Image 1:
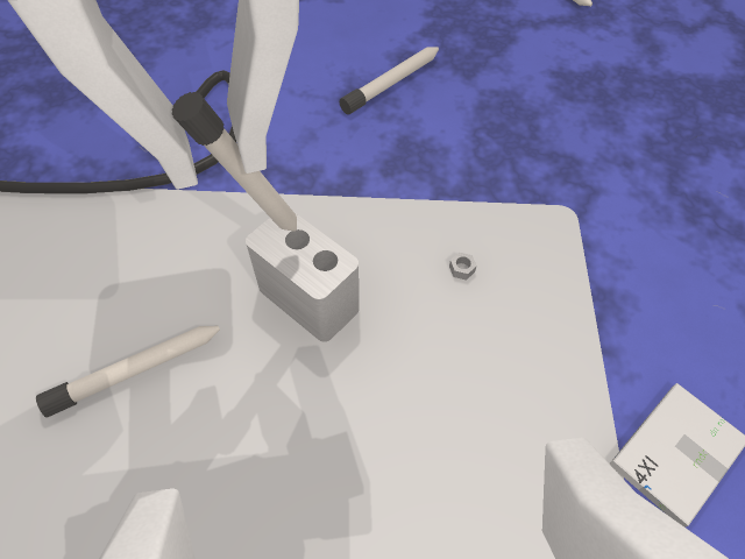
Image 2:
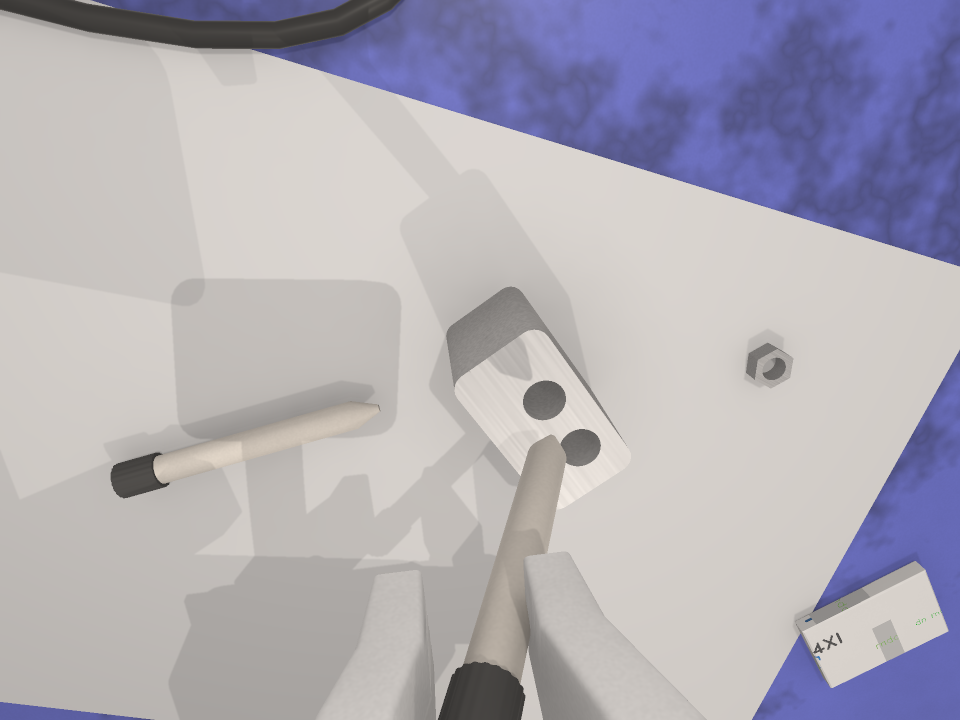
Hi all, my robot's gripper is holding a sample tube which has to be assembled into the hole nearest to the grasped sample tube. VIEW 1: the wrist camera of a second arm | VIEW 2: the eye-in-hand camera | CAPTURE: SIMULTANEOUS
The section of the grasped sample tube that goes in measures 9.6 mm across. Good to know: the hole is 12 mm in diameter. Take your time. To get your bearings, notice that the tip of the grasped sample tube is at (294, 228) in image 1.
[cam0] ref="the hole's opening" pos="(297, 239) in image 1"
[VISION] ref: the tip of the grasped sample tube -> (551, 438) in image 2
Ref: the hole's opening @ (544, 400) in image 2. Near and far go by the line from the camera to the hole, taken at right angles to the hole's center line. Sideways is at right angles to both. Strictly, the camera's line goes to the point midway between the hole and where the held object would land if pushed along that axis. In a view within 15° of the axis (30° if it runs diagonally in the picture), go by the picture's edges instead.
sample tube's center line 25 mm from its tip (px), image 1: (271, 202)
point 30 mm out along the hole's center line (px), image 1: (291, 199)
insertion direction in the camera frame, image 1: [-0.01, 0.53, 0.85]
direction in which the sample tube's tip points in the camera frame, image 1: [0.29, 0.38, 0.88]
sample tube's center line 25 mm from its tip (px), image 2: (536, 496)
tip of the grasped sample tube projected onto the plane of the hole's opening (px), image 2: (541, 414)
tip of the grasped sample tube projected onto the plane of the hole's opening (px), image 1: (297, 246)

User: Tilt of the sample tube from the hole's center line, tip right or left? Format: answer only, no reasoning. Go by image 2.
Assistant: right

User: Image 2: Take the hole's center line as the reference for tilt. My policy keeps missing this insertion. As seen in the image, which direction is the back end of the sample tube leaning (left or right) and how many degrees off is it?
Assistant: Left, 19 degrees

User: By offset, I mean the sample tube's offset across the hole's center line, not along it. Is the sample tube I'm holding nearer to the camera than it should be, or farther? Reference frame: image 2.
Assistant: It's farther than it should be.
